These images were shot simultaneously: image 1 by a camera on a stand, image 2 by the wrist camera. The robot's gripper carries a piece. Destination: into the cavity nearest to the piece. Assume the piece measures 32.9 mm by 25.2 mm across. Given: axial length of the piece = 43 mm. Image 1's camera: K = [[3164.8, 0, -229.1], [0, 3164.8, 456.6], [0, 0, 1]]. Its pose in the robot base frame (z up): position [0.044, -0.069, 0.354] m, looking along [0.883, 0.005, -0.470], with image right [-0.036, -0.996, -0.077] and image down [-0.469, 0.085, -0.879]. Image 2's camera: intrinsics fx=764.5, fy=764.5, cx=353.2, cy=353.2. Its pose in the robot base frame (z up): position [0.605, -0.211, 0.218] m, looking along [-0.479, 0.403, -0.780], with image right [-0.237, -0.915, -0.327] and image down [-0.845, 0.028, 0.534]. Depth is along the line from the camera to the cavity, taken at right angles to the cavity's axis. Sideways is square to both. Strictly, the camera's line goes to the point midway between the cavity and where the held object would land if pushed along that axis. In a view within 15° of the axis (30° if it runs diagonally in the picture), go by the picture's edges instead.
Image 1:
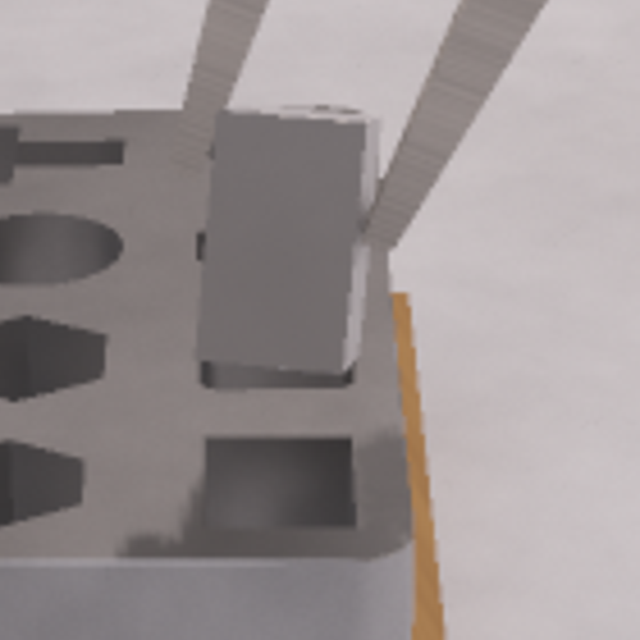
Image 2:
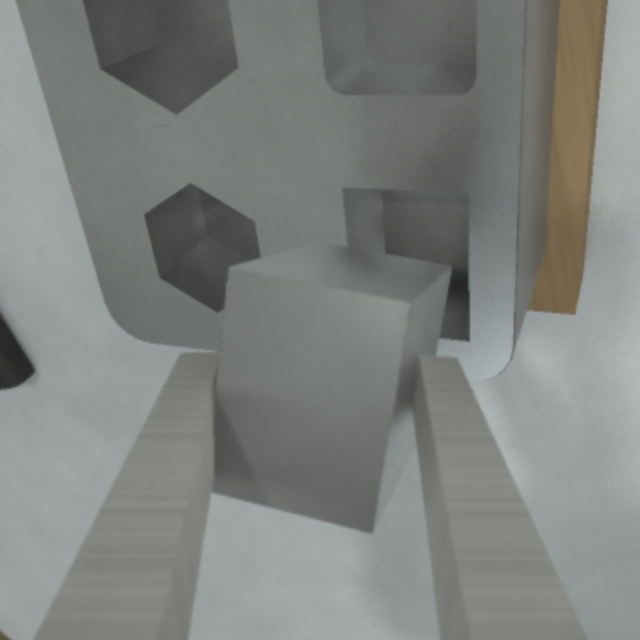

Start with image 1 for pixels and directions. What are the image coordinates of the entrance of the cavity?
(278, 481)
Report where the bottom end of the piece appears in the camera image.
(278, 358)
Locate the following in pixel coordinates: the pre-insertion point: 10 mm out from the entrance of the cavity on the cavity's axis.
(278, 431)
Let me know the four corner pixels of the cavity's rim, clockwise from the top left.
(204, 436), (351, 435), (357, 528), (202, 528)
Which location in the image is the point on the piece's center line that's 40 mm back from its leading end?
(299, 129)
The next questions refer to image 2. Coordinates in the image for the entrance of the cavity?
(407, 267)
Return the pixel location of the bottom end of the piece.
(371, 339)
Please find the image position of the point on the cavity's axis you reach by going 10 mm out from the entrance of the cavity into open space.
(394, 288)
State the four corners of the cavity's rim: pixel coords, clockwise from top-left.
(341, 187), (469, 193), (469, 341), (355, 329)
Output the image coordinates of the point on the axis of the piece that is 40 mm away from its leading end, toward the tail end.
(307, 397)
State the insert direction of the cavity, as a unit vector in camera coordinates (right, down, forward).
[0.33, -0.53, 0.78]
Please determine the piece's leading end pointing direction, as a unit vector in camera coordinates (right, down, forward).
[0.24, -0.22, 0.95]
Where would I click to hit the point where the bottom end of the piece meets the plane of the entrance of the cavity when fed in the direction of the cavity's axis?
(408, 277)
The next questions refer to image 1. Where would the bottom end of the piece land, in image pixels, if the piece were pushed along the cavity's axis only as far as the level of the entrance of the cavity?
(278, 487)
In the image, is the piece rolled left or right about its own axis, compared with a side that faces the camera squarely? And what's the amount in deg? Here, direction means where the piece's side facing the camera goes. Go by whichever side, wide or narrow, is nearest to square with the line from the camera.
Left, 5°
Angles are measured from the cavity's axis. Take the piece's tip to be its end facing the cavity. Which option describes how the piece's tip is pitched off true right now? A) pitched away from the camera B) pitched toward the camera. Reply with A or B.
B
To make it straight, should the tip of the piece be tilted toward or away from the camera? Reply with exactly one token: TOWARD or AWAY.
AWAY
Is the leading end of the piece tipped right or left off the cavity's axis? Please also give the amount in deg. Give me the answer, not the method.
Left, 5°
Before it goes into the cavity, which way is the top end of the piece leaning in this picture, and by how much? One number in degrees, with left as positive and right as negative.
-5°
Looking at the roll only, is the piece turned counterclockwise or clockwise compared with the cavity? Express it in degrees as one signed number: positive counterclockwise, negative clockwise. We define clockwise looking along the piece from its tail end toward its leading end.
-8
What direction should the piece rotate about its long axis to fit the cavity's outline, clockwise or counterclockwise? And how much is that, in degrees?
Counterclockwise, 8°
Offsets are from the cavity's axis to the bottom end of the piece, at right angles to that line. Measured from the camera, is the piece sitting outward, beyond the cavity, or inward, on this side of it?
Inward
